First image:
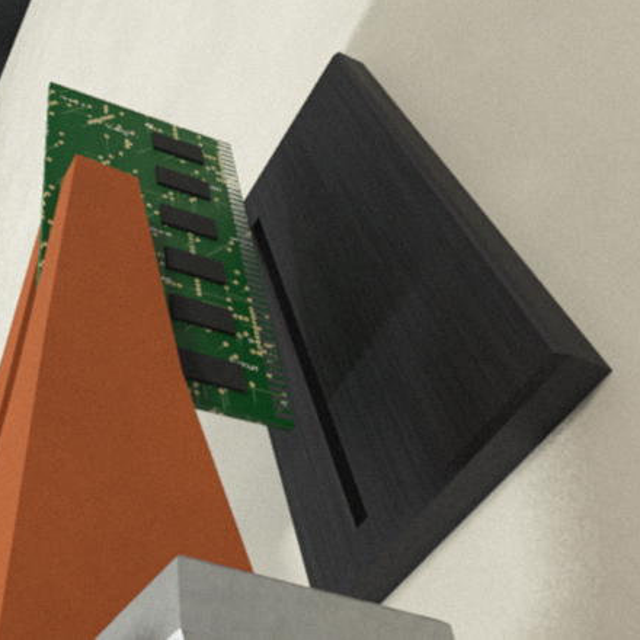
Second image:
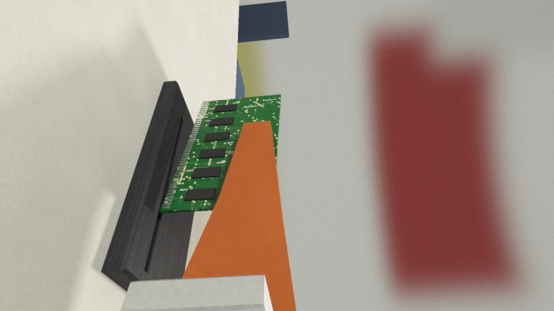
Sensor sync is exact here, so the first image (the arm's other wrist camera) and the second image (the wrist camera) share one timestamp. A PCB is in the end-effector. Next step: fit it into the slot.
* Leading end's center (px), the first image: [255, 262]
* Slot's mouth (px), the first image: [294, 337]
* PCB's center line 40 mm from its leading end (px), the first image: [87, 211]
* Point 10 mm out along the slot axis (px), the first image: [252, 322]
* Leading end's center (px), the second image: [185, 147]
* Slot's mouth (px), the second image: [168, 180]
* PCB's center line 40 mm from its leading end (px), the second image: [259, 141]
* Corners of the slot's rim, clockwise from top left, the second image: [182, 115], [183, 120], [148, 271], [145, 268]
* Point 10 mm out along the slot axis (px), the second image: [188, 178]
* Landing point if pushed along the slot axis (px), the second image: [176, 147]
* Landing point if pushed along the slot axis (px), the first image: [274, 270]
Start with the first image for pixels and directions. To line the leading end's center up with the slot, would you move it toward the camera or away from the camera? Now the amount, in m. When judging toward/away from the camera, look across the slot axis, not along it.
Toward, 0.0191 m
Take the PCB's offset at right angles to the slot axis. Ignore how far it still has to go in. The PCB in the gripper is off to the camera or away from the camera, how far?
Away from the camera, 19.1 mm.
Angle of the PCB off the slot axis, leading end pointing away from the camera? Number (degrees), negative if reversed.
1
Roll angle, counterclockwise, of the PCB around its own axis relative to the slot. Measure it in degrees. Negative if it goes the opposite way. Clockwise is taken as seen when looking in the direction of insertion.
-8
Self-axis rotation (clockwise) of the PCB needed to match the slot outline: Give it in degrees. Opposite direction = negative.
-8
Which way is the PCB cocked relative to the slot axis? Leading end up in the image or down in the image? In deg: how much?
Up, 3 deg
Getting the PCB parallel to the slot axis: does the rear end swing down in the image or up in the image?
Up
